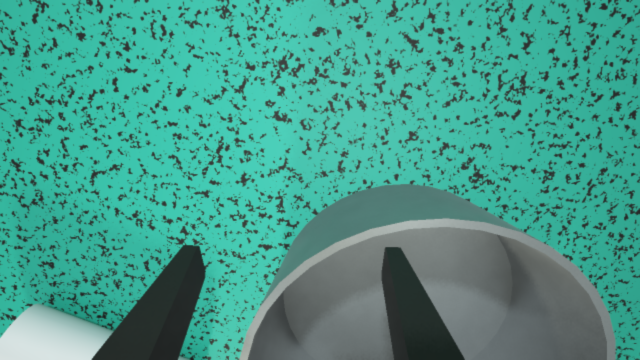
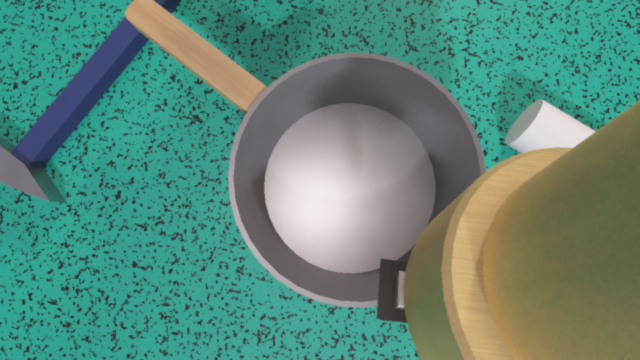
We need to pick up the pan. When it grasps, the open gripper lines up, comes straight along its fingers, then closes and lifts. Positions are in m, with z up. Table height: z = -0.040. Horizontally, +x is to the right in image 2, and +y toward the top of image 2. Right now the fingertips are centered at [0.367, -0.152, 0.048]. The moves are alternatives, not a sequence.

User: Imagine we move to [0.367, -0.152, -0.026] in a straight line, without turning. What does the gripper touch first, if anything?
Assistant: The pan

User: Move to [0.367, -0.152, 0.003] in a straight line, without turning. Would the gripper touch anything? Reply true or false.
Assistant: true

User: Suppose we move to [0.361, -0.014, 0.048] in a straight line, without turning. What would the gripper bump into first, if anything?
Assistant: Nothing

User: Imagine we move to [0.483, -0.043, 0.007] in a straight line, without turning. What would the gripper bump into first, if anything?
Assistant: The pan
